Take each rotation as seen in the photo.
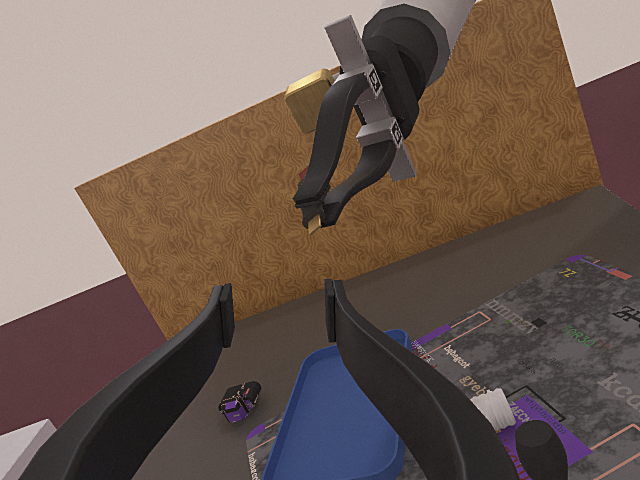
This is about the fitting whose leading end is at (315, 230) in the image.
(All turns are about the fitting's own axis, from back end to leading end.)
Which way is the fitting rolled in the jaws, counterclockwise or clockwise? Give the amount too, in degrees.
17° counterclockwise
